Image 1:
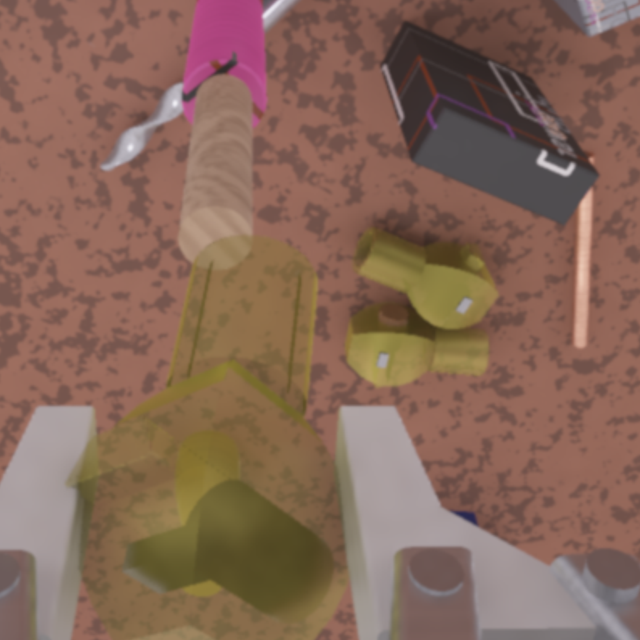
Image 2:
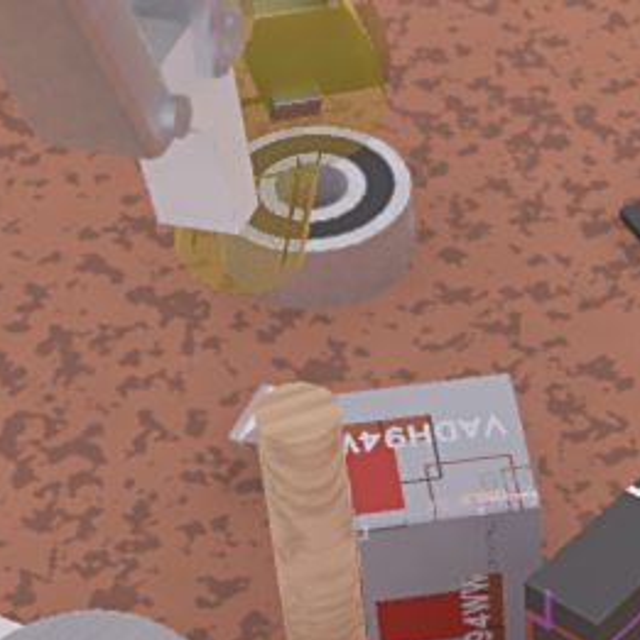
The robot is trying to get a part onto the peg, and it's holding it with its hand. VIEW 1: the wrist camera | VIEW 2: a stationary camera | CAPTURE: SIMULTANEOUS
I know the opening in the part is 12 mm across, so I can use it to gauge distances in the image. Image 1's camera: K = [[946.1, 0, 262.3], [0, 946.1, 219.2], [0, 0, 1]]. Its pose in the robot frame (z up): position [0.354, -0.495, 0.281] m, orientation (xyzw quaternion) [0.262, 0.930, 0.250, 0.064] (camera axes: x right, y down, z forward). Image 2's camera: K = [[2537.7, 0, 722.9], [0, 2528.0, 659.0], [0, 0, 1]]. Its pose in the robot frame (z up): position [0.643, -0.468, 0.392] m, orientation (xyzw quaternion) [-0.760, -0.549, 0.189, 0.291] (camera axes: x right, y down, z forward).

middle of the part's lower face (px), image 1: (254, 277)
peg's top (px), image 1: (215, 238)
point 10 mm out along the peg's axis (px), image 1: (213, 275)
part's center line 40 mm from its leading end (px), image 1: (208, 579)
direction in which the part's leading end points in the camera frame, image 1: [0.11, -0.69, 0.71]
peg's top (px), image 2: (296, 412)
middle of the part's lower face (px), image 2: (239, 245)
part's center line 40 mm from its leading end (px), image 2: (270, 26)
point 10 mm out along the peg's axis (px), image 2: (289, 356)
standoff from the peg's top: 2.20 cm
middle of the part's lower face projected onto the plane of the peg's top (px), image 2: (258, 372)
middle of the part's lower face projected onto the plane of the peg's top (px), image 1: (254, 195)
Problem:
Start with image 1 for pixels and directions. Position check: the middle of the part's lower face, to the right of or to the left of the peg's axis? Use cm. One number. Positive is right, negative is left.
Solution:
0.56
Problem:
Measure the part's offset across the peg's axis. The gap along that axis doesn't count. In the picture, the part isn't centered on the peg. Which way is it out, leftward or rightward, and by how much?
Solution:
Rightward, 5.6 mm
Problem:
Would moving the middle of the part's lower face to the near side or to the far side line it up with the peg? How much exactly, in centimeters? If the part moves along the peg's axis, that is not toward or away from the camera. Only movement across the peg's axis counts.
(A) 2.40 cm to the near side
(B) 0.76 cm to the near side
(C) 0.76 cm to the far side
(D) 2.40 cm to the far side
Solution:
C
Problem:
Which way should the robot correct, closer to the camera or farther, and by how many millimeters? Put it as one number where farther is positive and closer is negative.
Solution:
+7.6 mm
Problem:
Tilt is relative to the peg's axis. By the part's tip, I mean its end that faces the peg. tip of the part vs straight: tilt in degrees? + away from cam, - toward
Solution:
-14.7°
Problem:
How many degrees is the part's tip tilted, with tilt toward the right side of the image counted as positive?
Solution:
6.3°
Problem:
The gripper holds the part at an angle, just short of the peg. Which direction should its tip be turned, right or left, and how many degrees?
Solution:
Left, 6.3 degrees
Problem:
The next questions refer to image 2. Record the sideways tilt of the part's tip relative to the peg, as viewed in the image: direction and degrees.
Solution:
Left, 10.2°
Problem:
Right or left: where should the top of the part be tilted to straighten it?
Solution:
left
